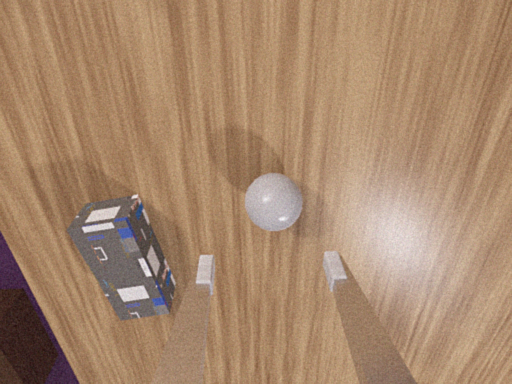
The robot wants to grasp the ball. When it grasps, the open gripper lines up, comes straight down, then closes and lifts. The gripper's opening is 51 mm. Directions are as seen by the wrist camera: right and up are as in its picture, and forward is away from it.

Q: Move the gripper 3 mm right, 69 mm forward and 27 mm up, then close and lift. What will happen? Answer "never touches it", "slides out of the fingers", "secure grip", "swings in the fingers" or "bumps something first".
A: secure grip
